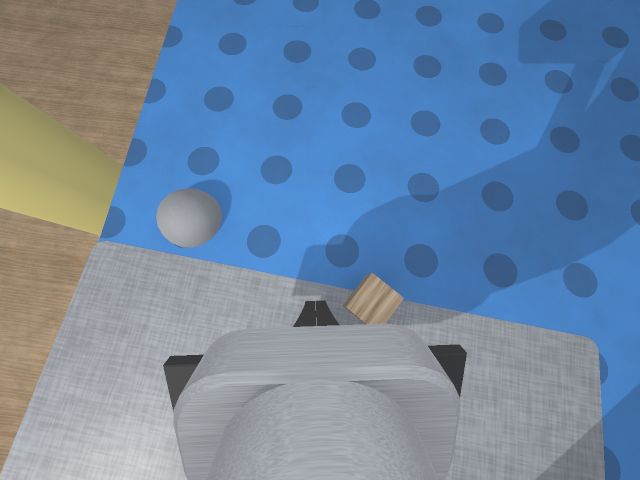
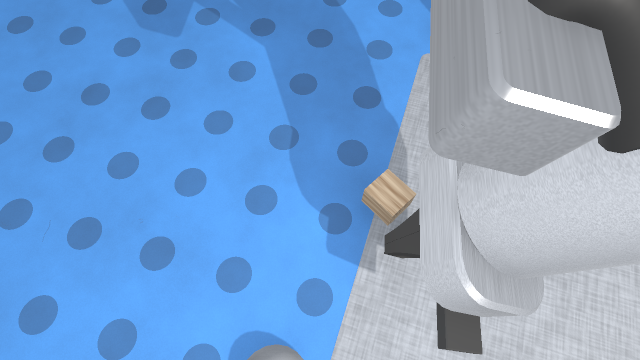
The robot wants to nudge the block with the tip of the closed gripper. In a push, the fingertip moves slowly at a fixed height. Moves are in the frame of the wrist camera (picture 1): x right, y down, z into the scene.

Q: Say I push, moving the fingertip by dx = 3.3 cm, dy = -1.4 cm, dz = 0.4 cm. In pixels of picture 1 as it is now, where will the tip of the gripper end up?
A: (370, 286)

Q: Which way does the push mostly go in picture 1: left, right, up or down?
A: right

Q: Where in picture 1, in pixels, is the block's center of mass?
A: (371, 302)

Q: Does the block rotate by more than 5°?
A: Yes.
